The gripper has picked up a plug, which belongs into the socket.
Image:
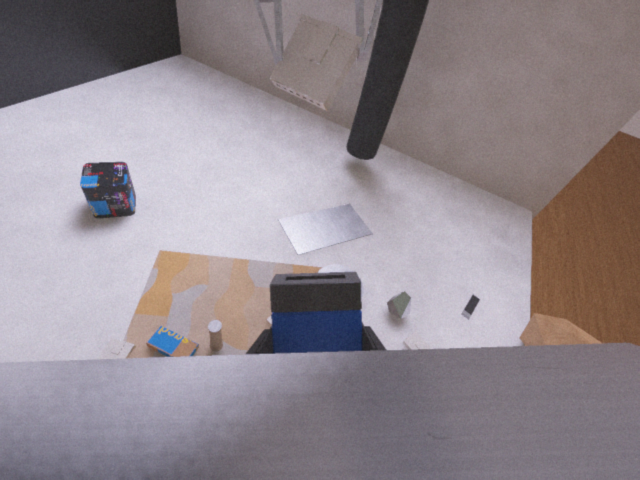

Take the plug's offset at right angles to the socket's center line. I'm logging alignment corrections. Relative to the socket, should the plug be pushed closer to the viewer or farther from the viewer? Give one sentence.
It should be pushed farther from the viewer.
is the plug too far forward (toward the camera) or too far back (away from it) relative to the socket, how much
too far forward, 5.1 mm
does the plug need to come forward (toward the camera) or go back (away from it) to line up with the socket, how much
back, 5.1 mm
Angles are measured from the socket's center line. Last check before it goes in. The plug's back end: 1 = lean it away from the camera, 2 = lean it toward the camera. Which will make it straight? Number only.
2
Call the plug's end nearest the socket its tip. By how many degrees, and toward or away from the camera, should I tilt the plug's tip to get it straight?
2 degrees, away from the camera.
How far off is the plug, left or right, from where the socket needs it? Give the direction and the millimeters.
4.0 mm left
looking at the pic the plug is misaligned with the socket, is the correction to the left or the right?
to the right
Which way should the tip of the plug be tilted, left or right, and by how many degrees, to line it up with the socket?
Right, 32 degrees
